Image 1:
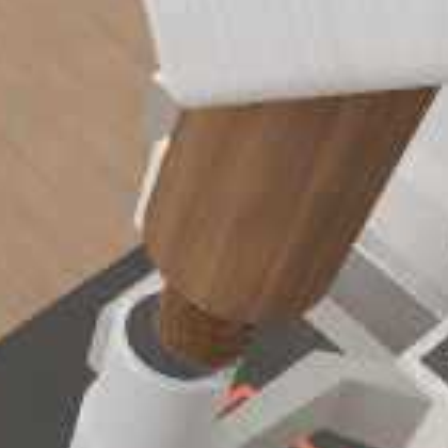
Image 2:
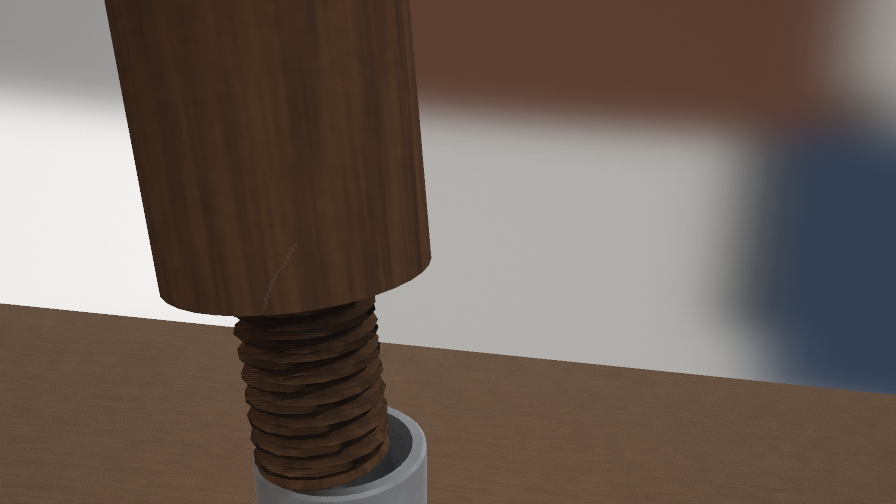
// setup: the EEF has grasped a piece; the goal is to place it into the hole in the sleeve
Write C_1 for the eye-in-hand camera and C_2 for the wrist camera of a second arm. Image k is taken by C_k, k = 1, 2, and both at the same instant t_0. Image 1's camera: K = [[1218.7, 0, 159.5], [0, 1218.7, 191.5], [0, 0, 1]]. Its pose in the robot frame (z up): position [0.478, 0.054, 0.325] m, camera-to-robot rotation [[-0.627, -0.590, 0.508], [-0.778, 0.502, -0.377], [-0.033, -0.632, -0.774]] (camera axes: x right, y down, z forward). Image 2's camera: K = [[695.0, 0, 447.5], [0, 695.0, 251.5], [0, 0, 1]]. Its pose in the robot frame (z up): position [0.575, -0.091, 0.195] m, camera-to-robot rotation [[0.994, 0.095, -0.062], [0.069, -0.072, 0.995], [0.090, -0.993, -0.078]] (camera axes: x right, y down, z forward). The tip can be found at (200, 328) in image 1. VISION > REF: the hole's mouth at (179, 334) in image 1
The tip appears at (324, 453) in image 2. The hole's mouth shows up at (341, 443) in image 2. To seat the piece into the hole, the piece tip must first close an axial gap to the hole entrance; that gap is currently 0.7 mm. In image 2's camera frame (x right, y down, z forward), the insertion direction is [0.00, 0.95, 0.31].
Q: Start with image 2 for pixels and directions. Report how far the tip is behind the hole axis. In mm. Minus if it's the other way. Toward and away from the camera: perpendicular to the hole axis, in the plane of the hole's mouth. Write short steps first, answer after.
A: Image 2: tip at (324, 453), hole at (341, 443)
Image 1: tip at (200, 328), hole at (179, 334)
Let g be the gap along the axis, d the offset away from image 2's camera, and s the offset to the right in image 2
s ≈ -2.0 mm
In image 2 it looks -0.9 mm out along the axis: 0.84 g + 0.55 d + 0.01 s = -0.9
In image 1 it looks 1.9 mm out along the axis: 0.64 g - 0.72 d + 0.26 s = 1.9
Solving: g = 0.7 mm, d = -2.7 mm
So: -2.7

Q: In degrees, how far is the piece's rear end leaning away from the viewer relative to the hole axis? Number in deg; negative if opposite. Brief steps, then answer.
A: Tip at (324, 453)
30 mm back along its center line: (291, 203)
If it were straight, that would be at (309, 205)
The difference has a component of 3.2 px away from the viewer
At about 2.3 px/mm, that's 3.2 / 2.3 = 1.4 mm
Its rear end leans asin(1.4 / 30) = 3° that way, so its tip points toward the viewer
So: 3
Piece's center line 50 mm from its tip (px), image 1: (298, 109)
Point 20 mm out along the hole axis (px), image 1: (208, 249)
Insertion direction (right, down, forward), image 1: [-0.20, 0.69, 0.69]
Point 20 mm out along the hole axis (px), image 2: (333, 290)
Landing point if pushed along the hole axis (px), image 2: (324, 458)
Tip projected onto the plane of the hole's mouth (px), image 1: (199, 331)

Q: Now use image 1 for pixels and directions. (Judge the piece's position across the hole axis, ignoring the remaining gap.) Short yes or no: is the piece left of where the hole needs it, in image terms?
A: No

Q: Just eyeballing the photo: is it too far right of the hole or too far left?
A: It's too far right.
